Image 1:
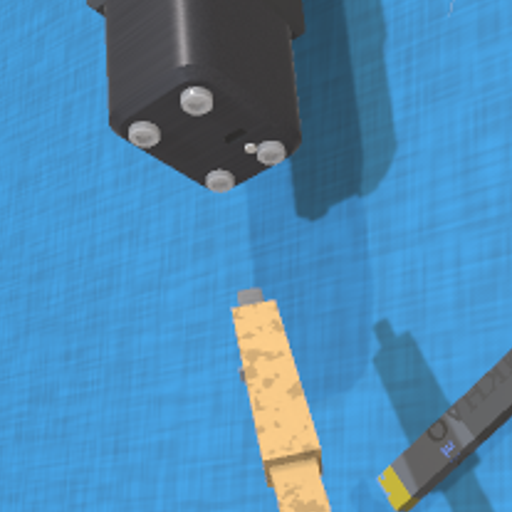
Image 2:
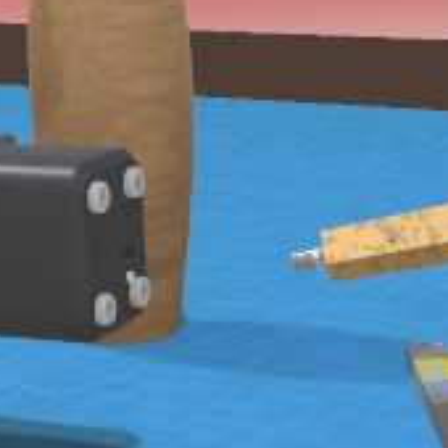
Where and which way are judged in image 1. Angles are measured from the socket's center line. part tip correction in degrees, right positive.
7
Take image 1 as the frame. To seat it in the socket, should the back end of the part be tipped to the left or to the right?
left
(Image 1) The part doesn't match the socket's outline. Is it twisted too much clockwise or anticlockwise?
clockwise
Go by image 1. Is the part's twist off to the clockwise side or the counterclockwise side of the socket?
clockwise
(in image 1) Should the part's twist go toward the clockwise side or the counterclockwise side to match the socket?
counterclockwise
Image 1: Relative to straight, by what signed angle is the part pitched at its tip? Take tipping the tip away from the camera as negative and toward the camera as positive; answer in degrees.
-19°
